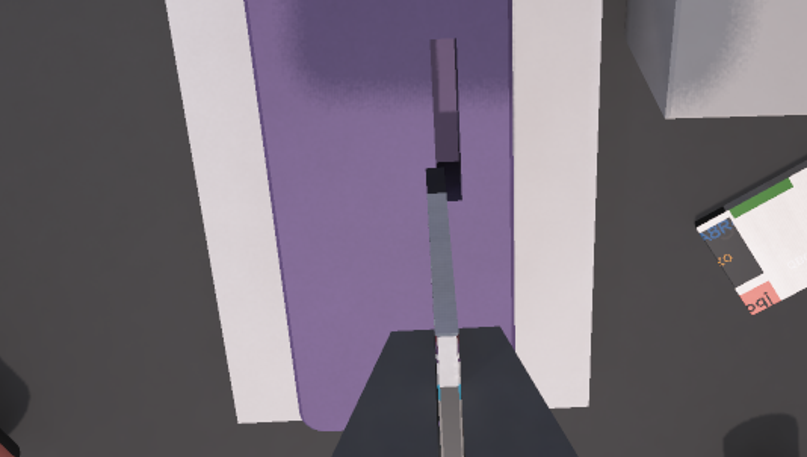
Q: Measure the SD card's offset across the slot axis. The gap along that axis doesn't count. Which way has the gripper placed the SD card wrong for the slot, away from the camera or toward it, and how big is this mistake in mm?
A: Away from the camera, 3.3 mm.
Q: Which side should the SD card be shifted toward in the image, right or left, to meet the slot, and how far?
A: Right, 2.0 mm
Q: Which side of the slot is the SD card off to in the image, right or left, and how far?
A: Left, 2.0 mm
